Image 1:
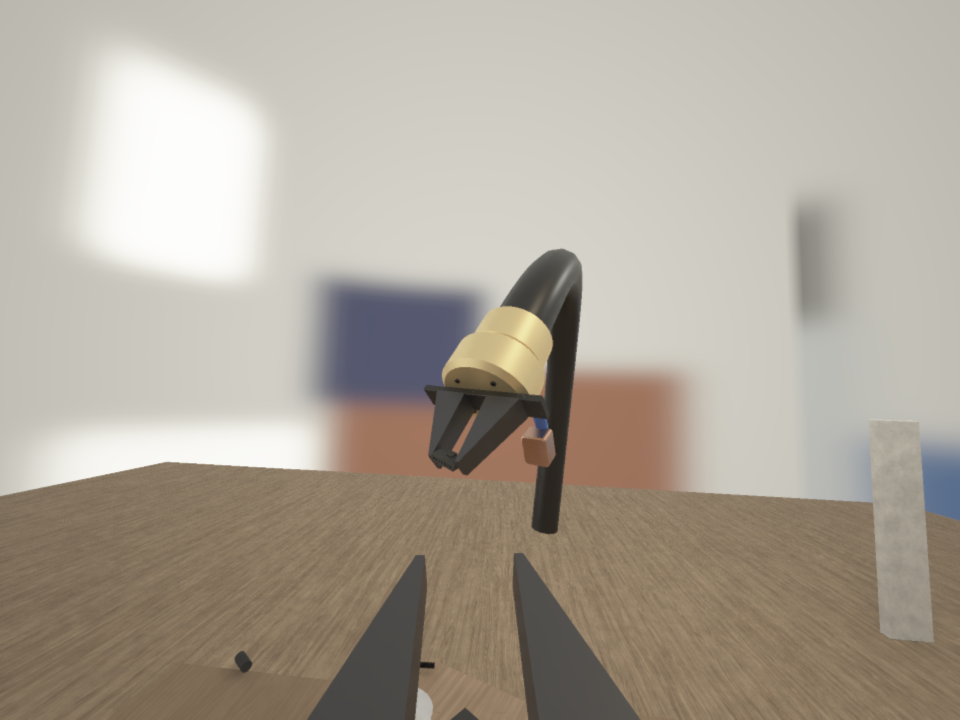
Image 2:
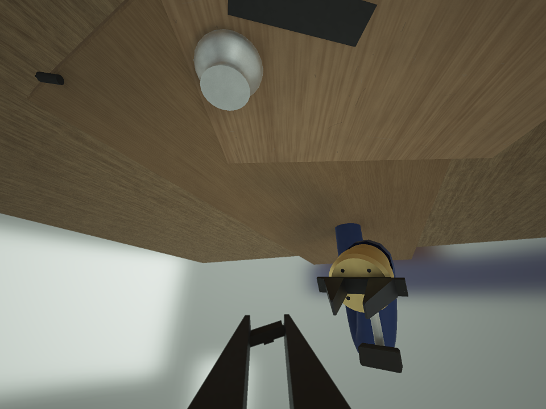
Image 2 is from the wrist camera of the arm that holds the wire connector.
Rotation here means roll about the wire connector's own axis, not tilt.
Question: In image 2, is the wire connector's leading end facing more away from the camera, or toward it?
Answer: away
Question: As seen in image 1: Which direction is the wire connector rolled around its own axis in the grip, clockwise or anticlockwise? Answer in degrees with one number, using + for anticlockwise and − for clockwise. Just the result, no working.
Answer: -15.5
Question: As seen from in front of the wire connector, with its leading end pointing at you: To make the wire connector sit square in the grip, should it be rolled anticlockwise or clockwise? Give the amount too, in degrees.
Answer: anticlockwise, 15.5 degrees
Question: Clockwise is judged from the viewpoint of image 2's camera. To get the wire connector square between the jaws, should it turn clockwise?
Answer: yes
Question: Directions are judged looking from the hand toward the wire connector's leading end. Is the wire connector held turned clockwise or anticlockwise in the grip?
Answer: anticlockwise
